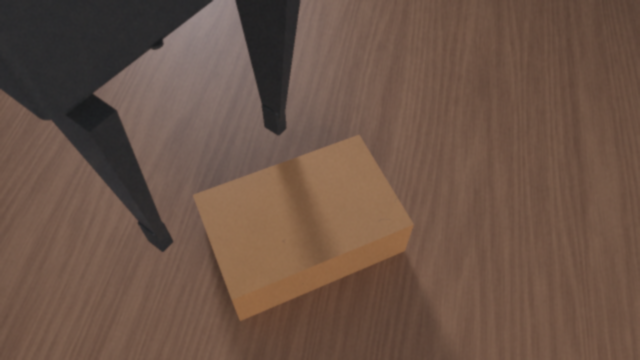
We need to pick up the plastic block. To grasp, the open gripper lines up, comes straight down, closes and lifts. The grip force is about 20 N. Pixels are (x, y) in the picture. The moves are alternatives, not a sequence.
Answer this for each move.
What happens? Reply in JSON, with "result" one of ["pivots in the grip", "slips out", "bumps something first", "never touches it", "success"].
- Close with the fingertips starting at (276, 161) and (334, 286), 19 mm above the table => {"result": "success"}
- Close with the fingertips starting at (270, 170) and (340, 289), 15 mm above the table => {"result": "success"}
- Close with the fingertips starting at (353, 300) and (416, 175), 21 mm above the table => {"result": "slips out"}
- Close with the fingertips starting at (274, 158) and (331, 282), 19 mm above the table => {"result": "success"}
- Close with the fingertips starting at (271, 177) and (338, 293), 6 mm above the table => {"result": "success"}
